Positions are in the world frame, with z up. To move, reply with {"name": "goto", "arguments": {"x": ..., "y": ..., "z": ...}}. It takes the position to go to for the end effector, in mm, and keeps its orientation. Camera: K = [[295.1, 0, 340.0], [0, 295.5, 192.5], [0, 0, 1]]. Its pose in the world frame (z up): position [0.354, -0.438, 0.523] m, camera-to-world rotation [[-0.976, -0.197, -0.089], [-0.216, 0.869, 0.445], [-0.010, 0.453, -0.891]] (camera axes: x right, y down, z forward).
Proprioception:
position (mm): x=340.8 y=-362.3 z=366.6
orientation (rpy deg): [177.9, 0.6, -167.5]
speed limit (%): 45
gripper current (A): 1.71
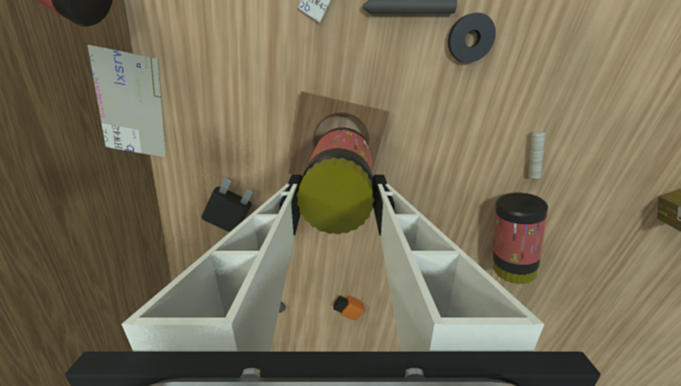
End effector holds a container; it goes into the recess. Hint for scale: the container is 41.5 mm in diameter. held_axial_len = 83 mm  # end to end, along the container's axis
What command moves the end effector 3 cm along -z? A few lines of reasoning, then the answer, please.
Now at x=340.8 y=-362.3 z=366.6
Move by x=0.0 y=0.0 z=-30.0
x: 340.8 + 0.0 = 340.8
y: -362.3 + 0.0 = -362.3
z: 366.6 - 30.0 = 336.6
Answer: {"name": "goto", "arguments": {"x": 340.8, "y": -362.3, "z": 336.6}}
